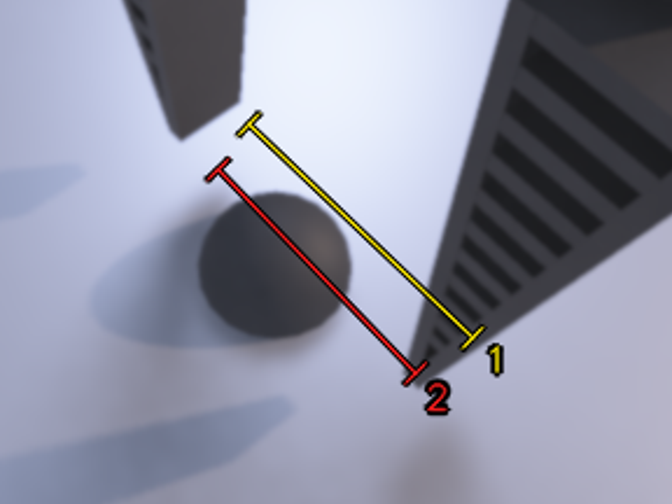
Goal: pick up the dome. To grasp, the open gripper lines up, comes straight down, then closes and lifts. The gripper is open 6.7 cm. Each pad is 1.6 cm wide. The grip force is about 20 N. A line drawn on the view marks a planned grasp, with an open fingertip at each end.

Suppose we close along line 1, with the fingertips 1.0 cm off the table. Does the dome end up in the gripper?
No.
